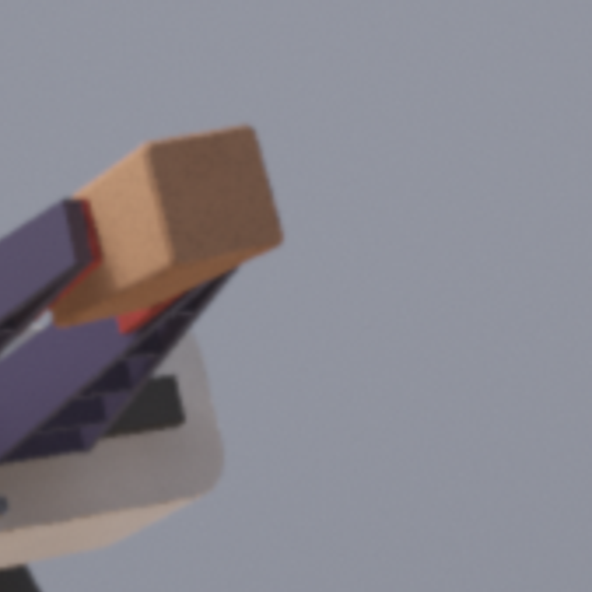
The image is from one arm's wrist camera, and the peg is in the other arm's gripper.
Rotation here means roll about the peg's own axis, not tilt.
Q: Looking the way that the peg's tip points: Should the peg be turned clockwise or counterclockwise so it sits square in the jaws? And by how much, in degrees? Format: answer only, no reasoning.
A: Counterclockwise, 6°

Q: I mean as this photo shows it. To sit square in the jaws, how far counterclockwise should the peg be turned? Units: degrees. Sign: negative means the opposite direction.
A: -6
